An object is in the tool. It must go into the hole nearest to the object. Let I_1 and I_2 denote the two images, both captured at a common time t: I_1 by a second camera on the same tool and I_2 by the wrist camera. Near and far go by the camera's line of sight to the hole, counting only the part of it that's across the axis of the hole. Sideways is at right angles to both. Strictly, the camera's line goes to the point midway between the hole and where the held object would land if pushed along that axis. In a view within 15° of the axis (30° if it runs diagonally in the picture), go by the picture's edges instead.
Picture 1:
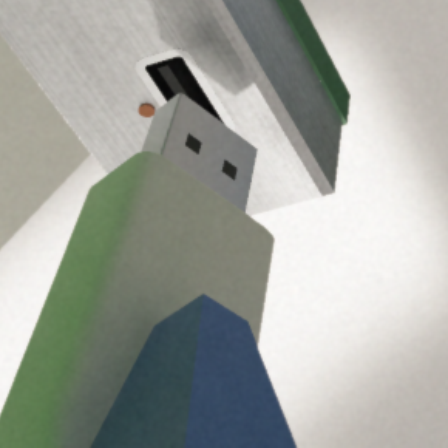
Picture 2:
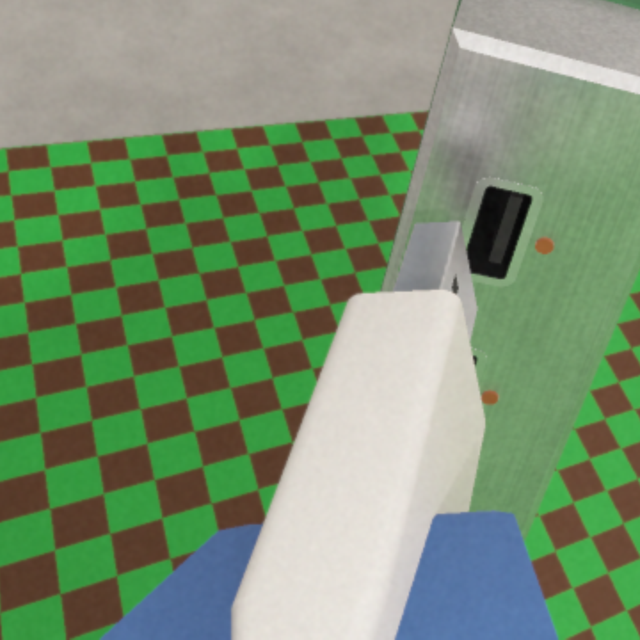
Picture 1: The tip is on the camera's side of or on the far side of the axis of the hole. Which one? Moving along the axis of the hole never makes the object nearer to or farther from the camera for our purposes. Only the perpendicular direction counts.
Camera's side
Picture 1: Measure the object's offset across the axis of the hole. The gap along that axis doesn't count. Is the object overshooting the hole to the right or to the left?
right
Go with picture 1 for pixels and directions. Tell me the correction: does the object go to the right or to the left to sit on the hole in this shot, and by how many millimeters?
To the left, 3 millimeters
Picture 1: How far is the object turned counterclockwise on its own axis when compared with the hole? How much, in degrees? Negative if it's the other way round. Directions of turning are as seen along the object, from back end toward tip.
21.0
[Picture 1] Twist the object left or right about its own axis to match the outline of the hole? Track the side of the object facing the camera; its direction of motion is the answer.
Right
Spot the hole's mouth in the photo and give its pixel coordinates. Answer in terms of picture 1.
(186, 97)
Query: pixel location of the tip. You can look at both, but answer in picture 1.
(207, 129)
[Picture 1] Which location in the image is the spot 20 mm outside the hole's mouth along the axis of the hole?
(141, 232)
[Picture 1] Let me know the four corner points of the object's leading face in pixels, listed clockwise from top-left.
(154, 110), (181, 90), (259, 148), (232, 167)
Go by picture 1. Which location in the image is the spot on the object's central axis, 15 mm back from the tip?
(178, 236)
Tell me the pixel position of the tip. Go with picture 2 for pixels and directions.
(447, 266)
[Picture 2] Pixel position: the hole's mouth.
(496, 233)
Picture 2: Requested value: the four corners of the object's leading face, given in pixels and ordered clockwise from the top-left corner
(414, 221), (461, 219), (478, 309), (433, 311)
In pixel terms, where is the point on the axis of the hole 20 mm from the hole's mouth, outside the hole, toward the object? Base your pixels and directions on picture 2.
(465, 387)
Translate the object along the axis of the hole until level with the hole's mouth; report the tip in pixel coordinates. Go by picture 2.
(458, 222)
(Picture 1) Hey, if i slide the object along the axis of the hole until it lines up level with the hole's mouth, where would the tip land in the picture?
(218, 91)
